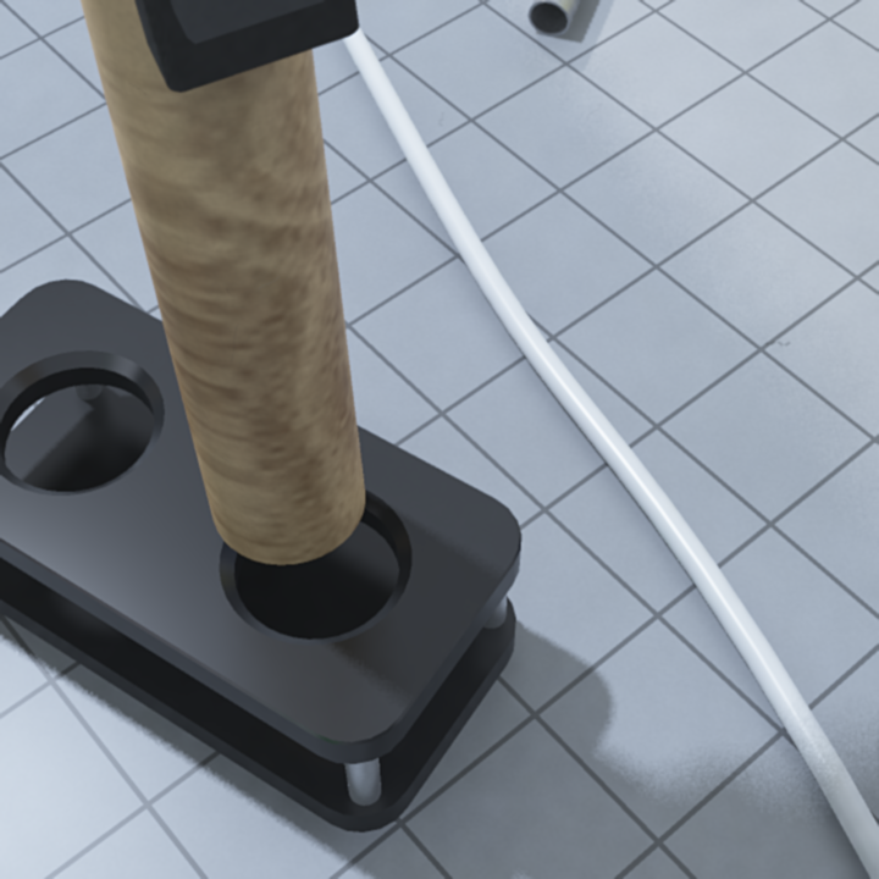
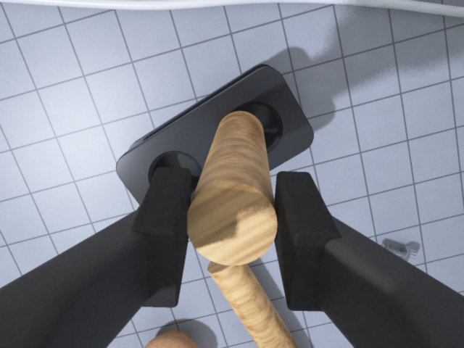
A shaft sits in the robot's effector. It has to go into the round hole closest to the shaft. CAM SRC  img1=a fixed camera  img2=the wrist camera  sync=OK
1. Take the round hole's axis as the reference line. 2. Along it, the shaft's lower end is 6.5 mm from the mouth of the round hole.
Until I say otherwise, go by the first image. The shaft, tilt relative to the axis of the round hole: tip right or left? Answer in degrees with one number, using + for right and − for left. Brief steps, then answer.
Tip at [288, 500]
50 mm back along its center line: [244, 262]
If it were straight, that would be at [252, 276]
The difference has a component of 6.1 px left
At about 8.14 px/mm, that's 6.1 / 8.14 = 0.7 mm
Its back end leans asin(0.7 / 50) = 1° that way, so its tip points right
=> 1
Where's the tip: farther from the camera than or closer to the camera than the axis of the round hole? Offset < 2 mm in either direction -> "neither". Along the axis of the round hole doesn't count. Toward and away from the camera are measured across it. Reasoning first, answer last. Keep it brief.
The first image: tip at [288, 500], round hole at [315, 559]
The second image: tip at [240, 134], round hole at [254, 129]
Let g be the gap along the axis, d the offset away from the first image's camera, and s the offset to the right in the first image
s ≈ -2.7 mm
In the first image it looks 9.3 mm out along the axis: 0.53 g + 0.85 d + 0.01 s = 9.3
In the second image it looks -0.1 mm out along the axis: 0.21 g - 0.53 d - 0.82 s = -0.1
Solving: g = 6.5 mm, d = 6.9 mm
=> Farther
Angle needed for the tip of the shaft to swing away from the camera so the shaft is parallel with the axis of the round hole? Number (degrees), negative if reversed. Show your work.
Tip at [288, 500]
50 mm back along its center line: [244, 262]
If it were straight, that would be at [252, 276]
The difference has a component of 15.6 px farther from the camera
At about 5.98 px/mm, that's 15.6 / 5.98 = 2.6 mm
Its back end leans asin(2.6 / 50) = 3° that way, so its tip points closer to the camera
=> 3
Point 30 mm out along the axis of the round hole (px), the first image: [299, 443]
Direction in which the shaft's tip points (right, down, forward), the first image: [0.03, 0.62, 0.78]
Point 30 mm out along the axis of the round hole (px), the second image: [258, 143]
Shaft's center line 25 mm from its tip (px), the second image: [239, 146]
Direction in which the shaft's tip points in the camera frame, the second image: [0.04, -0.31, 0.95]
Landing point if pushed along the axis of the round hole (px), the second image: [239, 131]
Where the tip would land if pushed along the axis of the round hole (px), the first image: [292, 524]
